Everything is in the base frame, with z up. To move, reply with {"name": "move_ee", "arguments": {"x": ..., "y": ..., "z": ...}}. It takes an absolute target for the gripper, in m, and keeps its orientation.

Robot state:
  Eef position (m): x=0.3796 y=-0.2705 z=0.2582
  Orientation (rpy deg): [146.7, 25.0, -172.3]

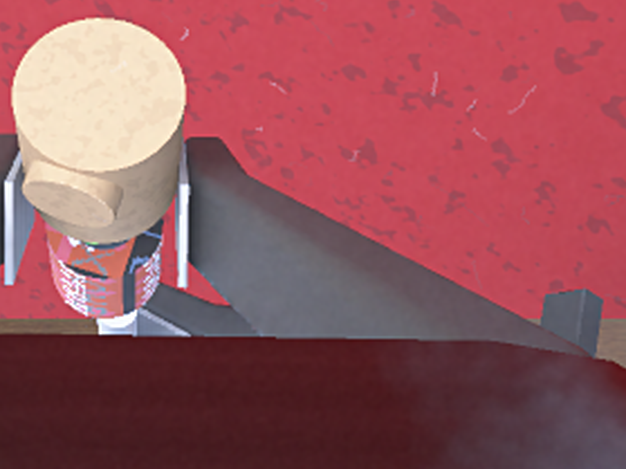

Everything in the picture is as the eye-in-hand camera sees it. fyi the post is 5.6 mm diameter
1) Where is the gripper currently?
x=0.3796 y=-0.2705 z=0.2582
